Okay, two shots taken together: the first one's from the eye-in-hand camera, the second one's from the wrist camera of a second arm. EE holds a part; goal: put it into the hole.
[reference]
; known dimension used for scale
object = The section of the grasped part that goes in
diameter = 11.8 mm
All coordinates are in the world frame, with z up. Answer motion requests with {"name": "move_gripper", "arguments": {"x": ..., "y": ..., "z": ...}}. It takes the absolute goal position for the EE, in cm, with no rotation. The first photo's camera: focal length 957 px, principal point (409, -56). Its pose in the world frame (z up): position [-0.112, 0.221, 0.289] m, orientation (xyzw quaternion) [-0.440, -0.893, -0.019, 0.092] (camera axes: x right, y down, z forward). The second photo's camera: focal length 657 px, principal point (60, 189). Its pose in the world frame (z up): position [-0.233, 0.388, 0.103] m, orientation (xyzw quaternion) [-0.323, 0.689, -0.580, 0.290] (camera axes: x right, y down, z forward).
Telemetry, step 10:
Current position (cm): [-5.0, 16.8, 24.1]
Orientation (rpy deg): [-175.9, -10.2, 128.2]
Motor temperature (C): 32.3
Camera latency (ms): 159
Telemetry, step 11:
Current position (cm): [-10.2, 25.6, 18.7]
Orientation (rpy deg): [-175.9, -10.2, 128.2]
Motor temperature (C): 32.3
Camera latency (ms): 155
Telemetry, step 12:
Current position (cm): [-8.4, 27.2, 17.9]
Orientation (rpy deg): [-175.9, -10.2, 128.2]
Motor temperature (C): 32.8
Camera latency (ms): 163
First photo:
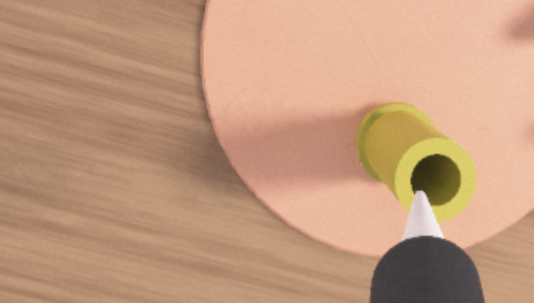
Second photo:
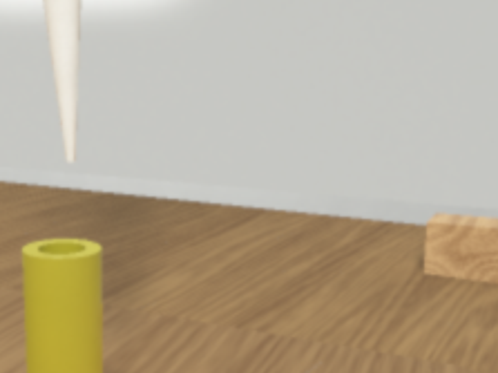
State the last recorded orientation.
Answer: [-175.9, -10.2, 128.2]
